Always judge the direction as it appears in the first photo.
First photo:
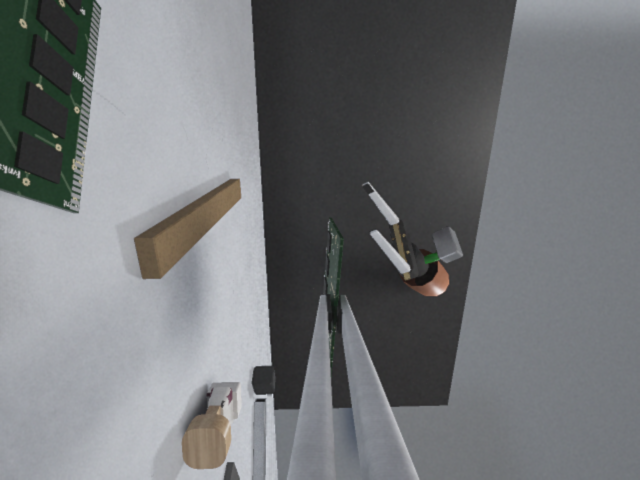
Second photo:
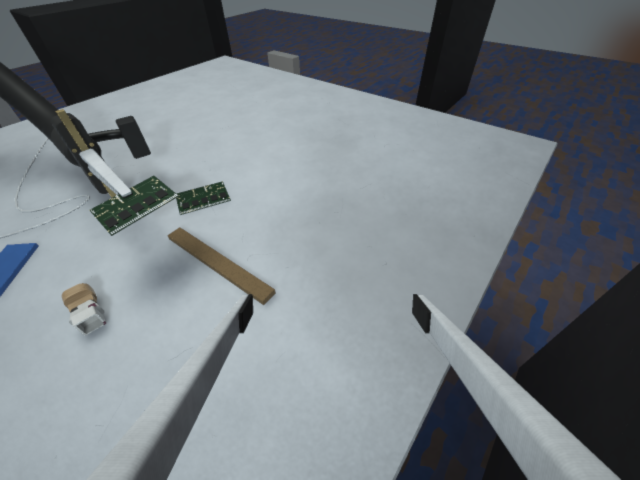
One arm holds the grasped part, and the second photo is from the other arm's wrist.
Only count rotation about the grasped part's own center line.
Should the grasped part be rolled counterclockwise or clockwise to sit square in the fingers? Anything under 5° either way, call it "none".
none
